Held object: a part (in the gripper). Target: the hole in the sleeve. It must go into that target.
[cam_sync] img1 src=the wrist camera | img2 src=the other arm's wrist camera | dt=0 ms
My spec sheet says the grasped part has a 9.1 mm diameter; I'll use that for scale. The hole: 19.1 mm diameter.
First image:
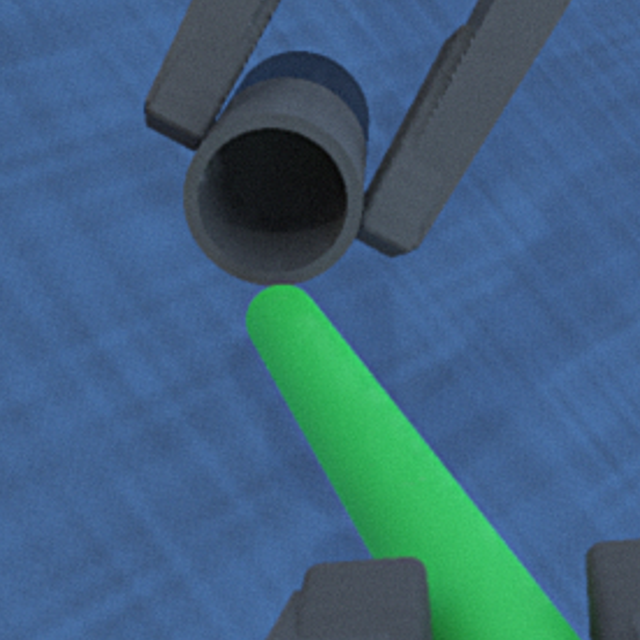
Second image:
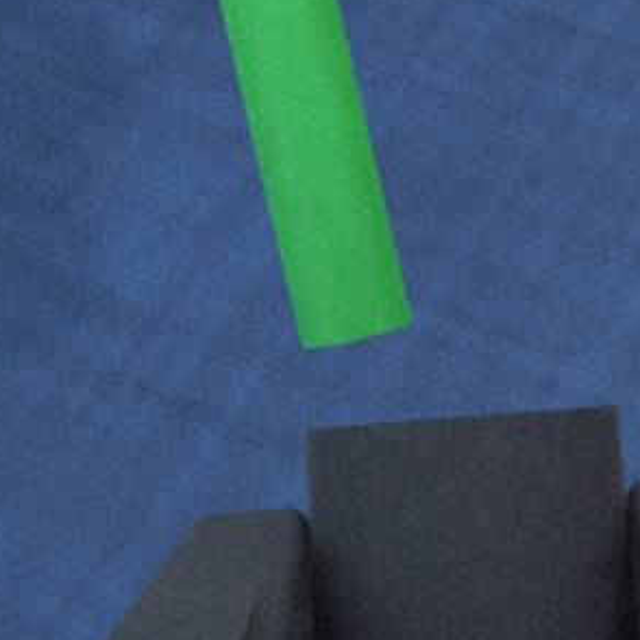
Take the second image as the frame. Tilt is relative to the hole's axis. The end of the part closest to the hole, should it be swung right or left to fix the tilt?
It should be swung left.
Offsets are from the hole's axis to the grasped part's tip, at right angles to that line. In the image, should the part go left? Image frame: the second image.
No
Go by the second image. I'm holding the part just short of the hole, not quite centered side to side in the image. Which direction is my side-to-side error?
Leftward.
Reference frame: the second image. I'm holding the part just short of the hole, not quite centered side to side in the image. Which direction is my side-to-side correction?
Rightward.
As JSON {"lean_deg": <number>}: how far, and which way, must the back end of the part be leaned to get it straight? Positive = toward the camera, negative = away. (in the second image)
{"lean_deg": -9}
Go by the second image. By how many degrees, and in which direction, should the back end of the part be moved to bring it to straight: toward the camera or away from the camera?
9°, away from the camera
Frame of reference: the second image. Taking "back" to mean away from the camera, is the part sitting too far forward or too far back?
too far back
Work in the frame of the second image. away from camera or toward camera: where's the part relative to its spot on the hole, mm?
away from camera, 12 mm
